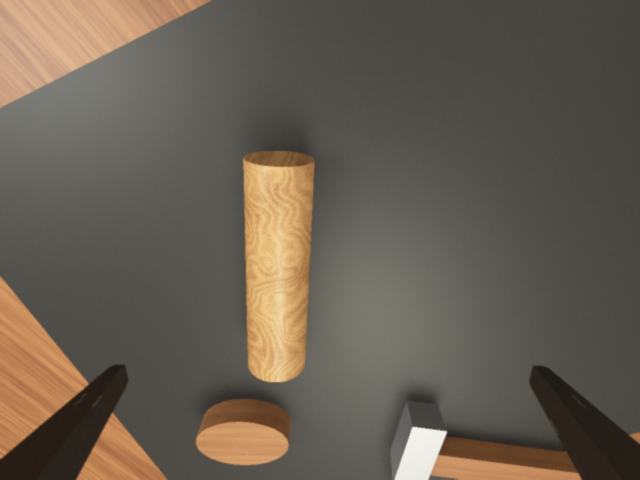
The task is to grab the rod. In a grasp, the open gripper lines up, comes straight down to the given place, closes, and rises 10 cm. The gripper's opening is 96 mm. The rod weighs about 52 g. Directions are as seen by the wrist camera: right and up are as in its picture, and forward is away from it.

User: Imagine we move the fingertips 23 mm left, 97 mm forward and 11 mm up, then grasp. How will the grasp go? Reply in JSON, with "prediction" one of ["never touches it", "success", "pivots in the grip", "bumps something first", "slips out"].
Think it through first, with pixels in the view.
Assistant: Open fingertips: [172, 283] and [376, 283]
Their height above the table: 28 mm
Way in: clear.
The fingers overlap it by 3 mm from their tips.
They meet a corner or a slope.
That's too steep for friction to hold.
Answer: {"prediction": "slips out"}

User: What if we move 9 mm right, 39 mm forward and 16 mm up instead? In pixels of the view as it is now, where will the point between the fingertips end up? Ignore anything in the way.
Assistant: [353, 286]

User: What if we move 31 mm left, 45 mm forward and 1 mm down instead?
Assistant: [234, 333]

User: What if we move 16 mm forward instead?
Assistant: [326, 353]
